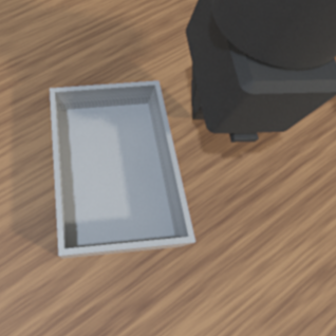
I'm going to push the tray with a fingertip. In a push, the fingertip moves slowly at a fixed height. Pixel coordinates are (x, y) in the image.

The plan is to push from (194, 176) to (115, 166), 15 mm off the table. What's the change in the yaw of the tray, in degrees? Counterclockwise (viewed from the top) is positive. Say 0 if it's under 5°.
0
